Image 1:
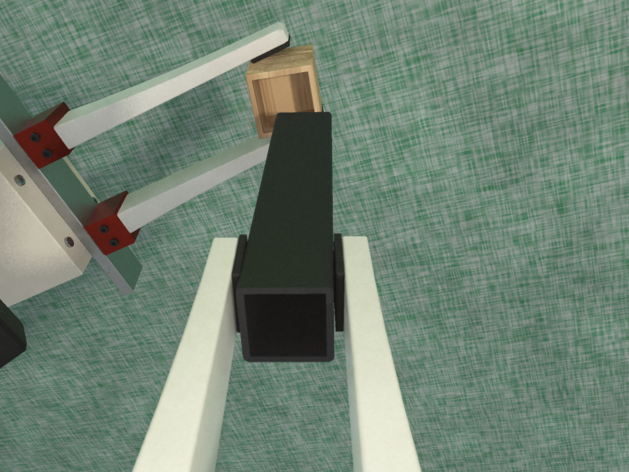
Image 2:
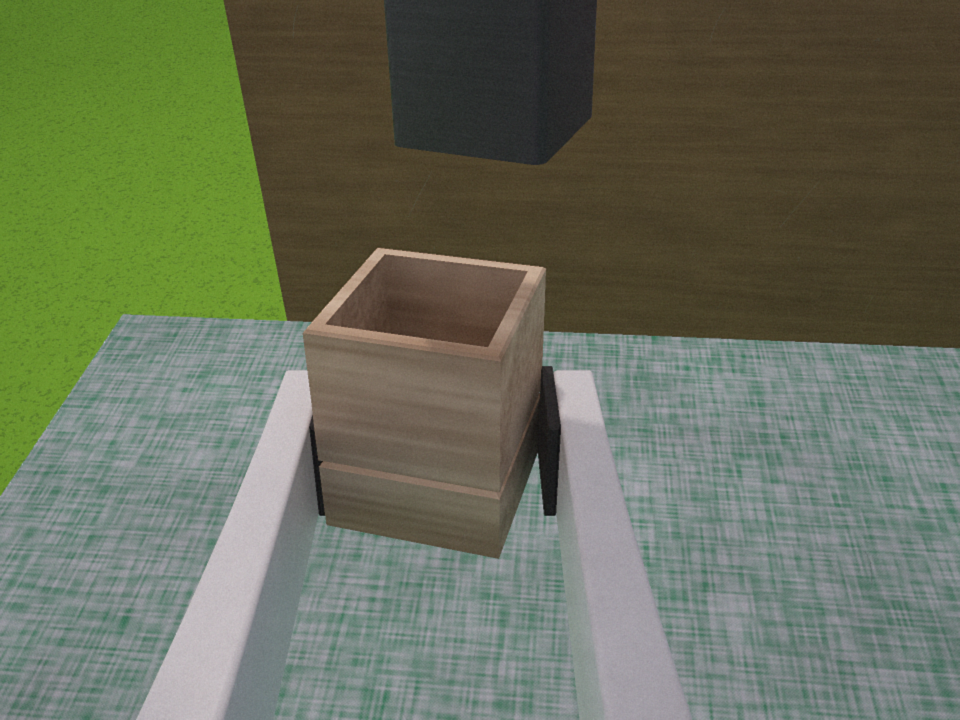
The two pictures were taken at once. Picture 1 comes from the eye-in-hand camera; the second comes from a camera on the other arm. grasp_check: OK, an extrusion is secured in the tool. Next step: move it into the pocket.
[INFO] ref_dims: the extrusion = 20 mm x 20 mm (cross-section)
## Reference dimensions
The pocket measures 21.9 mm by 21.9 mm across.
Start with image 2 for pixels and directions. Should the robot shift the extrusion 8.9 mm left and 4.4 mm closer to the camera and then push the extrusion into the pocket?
Not yet. Twist the extrusion 8° counterclockwise, as seen from its tail end. Then make that move, and slide it straight in.

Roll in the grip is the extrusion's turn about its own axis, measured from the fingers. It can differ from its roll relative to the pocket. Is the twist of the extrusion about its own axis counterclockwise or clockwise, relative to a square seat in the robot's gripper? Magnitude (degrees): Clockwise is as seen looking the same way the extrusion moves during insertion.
Counterclockwise, 1°
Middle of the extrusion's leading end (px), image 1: (304, 138)
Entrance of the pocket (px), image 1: (284, 103)
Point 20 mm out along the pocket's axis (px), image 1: (282, 121)
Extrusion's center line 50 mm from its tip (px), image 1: (298, 201)
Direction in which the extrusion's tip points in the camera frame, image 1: [0.02, -0.51, 0.86]
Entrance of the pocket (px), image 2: (431, 296)
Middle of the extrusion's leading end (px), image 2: (496, 129)
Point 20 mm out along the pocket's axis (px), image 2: (426, 154)
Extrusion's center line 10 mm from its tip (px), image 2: (495, 49)
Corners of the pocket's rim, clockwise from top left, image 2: (384, 254), (528, 271), (488, 347), (324, 324)
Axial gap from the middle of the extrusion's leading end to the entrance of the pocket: 21.6 mm
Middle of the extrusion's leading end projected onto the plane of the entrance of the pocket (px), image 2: (495, 280)
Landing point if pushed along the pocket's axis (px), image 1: (305, 118)

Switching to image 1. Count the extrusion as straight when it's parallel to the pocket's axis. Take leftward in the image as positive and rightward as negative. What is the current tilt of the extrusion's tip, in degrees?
-2°

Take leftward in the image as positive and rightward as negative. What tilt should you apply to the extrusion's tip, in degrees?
2°
